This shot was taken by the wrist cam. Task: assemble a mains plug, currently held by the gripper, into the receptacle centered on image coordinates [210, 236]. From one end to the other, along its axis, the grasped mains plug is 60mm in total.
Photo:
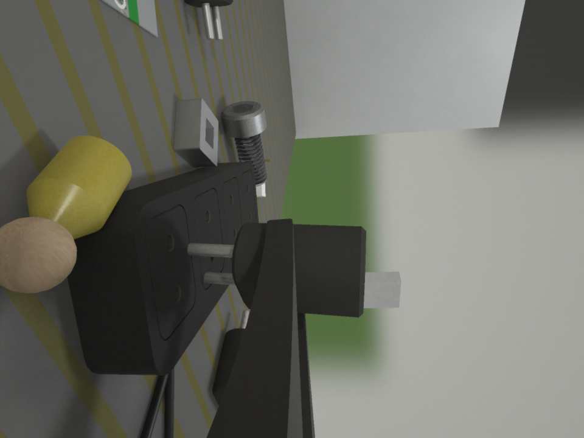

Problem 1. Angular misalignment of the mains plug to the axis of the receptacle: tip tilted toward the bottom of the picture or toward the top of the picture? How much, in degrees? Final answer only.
Up, 4 deg

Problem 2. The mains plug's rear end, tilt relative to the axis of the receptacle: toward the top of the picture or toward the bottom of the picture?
Down

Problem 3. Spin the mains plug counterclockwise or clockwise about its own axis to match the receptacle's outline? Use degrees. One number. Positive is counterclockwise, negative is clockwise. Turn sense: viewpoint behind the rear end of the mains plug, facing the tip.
-37

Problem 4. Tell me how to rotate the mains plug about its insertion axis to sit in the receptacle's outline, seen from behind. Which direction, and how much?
Clockwise, 37 degrees

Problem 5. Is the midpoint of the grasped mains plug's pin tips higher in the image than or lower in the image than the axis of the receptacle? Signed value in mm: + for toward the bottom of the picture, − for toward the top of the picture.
10.9

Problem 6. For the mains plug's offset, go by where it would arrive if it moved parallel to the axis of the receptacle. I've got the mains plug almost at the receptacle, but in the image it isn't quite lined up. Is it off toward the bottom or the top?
bottom

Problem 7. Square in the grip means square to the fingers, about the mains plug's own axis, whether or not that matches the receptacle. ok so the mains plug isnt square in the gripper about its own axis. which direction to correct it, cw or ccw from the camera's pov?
cw

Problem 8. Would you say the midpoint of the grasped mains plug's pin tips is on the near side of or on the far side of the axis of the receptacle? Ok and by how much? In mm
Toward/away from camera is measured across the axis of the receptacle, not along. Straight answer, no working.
Near side, 31.8 mm

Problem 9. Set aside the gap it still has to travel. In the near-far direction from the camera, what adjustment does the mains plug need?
Move it farther from the camera.

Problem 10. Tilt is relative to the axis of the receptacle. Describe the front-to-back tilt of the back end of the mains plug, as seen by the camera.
Leaning toward the camera

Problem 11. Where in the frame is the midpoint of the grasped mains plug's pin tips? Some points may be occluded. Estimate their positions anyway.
(197, 264)

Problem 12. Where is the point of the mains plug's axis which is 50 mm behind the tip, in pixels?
(334, 271)

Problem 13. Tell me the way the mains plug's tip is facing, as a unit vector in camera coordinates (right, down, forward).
[-0.98, -0.03, 0.18]

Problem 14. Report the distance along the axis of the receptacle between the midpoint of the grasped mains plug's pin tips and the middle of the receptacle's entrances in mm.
5.8 mm

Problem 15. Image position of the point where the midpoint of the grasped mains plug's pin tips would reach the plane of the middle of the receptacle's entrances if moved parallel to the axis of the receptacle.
(182, 264)
